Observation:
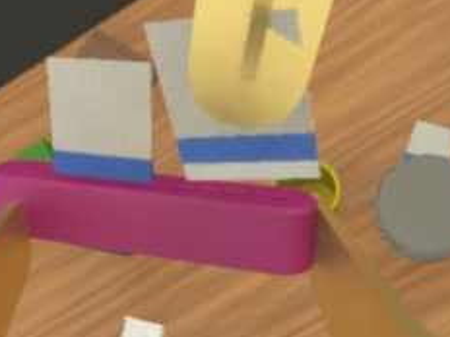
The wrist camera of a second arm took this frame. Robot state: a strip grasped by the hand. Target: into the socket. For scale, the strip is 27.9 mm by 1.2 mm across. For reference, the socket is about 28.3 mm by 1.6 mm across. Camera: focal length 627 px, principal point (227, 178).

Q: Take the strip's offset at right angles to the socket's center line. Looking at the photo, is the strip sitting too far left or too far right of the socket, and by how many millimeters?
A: Too far right, 4.5 mm
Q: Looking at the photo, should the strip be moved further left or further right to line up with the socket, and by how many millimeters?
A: Further left, 4.5 mm
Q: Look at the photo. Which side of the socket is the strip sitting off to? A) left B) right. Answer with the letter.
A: B
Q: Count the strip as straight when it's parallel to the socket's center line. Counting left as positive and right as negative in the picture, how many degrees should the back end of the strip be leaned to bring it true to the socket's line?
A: -12°
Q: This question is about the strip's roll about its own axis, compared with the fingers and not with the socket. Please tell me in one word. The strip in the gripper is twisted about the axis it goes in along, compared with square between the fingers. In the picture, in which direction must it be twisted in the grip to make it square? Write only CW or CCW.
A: CCW
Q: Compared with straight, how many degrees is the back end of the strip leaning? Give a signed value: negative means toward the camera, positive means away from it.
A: -16°
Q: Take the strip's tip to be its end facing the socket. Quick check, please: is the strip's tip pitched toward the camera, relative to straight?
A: No
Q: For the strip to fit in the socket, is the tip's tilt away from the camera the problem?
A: Yes
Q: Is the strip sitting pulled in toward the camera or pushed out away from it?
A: Pulled in toward the camera, 22.2 mm.
